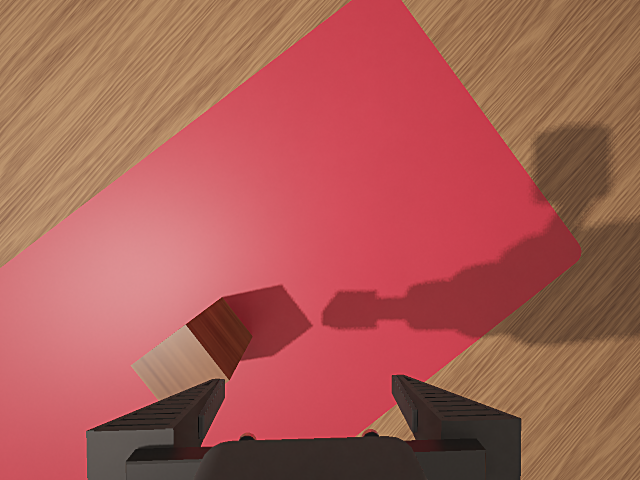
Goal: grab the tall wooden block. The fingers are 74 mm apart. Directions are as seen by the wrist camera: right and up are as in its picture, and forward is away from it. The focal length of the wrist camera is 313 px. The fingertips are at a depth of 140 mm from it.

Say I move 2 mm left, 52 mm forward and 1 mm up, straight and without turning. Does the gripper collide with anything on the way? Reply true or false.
true

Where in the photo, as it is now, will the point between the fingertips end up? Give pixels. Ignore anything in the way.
[308, 344]

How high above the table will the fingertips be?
26 mm
